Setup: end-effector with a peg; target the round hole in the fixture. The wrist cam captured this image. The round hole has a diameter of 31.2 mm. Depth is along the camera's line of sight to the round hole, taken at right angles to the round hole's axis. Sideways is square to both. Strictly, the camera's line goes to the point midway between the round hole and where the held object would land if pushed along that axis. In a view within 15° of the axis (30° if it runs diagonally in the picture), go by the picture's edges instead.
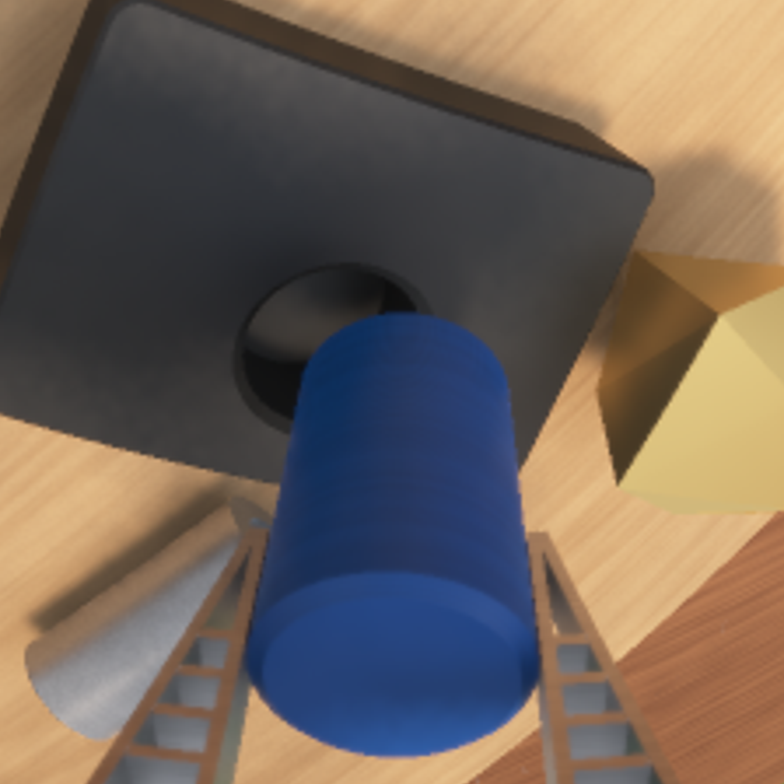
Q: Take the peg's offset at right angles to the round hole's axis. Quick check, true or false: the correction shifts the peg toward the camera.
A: False
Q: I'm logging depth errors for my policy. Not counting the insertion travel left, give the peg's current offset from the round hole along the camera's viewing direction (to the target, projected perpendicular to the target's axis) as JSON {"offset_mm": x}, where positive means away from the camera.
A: {"offset_mm": -2}
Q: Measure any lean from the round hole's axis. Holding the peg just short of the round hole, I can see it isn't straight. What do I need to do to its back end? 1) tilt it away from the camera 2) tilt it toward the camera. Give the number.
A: 1
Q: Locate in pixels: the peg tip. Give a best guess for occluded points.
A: (404, 393)
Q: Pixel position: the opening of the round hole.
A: (337, 355)
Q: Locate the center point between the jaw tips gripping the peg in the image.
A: (397, 553)
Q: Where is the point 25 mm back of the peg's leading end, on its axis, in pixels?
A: (400, 489)
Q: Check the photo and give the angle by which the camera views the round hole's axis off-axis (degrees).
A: 33
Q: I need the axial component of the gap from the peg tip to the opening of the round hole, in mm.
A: 21
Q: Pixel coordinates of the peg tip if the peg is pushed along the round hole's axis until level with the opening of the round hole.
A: (364, 328)
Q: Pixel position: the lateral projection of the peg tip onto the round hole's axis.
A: (374, 421)
